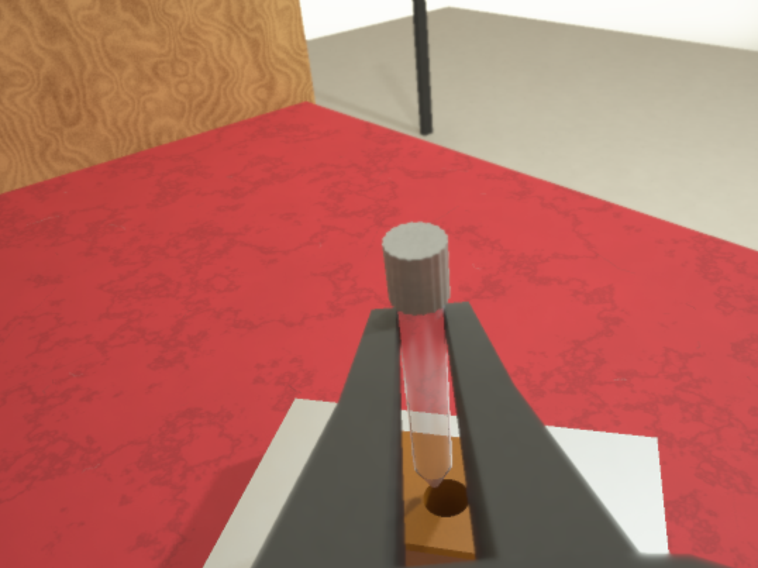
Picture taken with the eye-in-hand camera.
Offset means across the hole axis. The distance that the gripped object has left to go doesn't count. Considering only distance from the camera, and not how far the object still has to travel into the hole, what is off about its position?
It is too far from the camera
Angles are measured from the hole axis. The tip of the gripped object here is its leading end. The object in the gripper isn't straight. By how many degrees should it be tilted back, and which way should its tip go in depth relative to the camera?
6°, tip toward the camera
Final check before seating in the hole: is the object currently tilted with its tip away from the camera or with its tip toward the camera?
It is tilted with its tip 6° away from the camera.
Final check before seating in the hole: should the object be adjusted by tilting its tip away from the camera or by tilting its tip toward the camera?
It should be adjusted by tilting its tip 6° toward the camera.
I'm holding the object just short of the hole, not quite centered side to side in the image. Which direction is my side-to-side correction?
Rightward.
